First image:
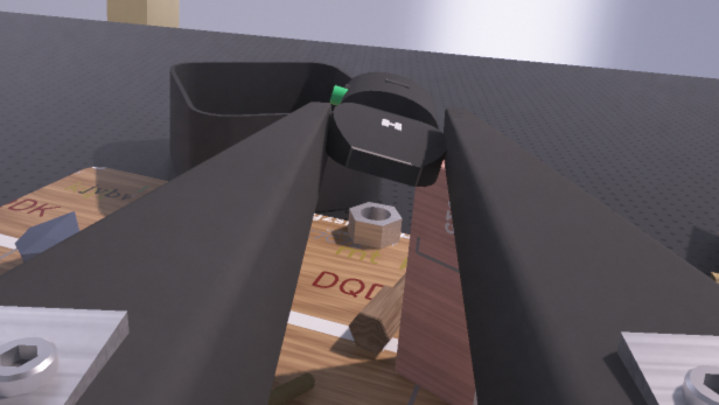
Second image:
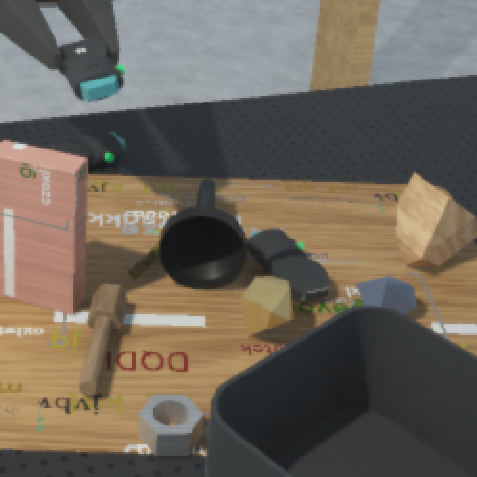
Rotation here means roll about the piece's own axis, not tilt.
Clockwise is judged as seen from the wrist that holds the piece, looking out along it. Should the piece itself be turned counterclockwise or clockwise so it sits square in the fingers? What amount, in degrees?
Counterclockwise, 13.9 degrees

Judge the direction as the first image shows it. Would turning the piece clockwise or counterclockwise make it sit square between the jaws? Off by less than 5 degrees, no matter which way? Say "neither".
Counterclockwise
